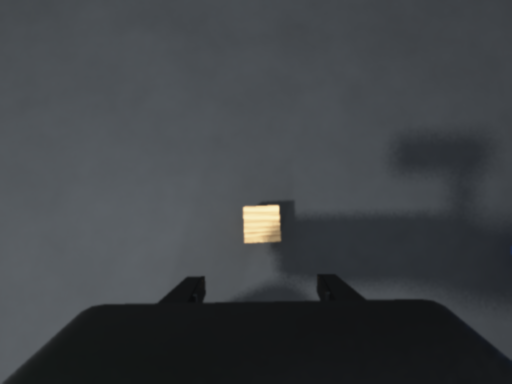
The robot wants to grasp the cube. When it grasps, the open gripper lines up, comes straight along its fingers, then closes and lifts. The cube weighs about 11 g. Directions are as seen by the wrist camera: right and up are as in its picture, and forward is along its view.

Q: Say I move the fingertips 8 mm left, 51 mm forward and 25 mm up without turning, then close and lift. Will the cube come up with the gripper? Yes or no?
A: No

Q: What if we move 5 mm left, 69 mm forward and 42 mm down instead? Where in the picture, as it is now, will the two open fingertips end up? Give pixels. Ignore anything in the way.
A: (216, 307) and (289, 306)

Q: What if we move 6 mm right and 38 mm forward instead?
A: (225, 264) and (311, 262)

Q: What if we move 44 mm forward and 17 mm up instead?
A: (217, 236) and (300, 235)
